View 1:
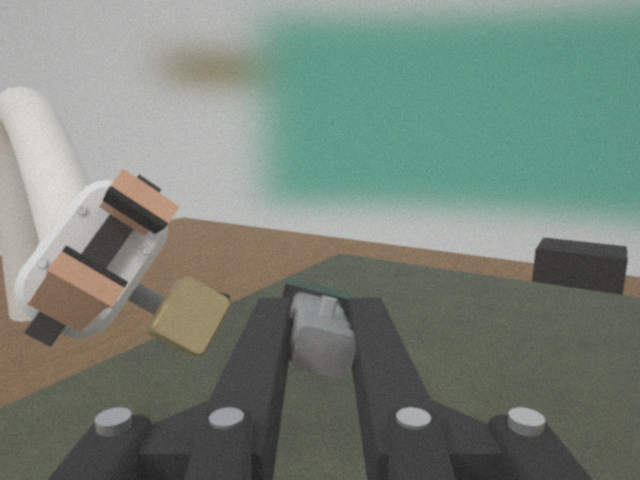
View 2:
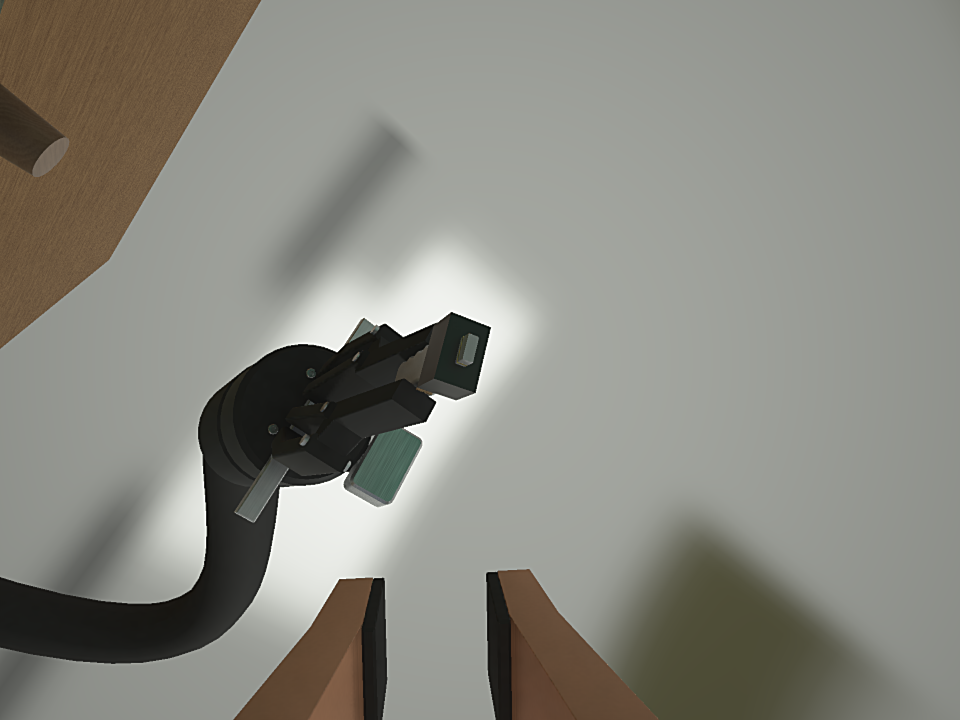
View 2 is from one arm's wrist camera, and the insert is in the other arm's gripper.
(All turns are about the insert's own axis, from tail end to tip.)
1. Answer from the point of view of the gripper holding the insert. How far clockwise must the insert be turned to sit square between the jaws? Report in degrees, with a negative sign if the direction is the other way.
-15

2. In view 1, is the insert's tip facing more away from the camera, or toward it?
Away

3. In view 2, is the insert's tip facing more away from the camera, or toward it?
Toward
